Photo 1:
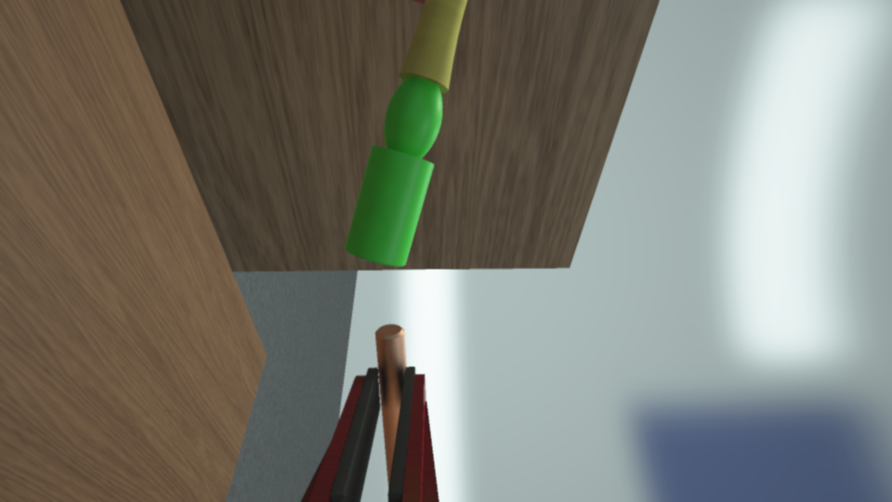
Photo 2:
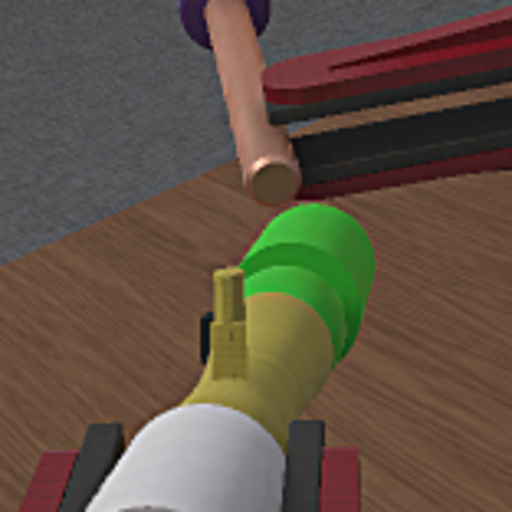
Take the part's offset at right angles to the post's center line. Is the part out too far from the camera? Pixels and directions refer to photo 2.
Yes

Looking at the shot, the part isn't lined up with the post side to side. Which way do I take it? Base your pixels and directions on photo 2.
Left

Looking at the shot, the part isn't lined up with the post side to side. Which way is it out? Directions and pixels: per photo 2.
Right

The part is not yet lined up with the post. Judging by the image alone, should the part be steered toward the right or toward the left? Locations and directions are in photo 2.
Toward the left

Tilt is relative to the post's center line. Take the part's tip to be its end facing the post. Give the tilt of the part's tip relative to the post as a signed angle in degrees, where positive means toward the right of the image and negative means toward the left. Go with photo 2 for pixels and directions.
+9°

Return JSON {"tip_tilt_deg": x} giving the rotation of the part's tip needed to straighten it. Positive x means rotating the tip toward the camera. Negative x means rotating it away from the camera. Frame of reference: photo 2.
{"tip_tilt_deg": 19}

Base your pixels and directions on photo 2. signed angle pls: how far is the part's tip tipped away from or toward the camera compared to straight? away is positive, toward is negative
+19°
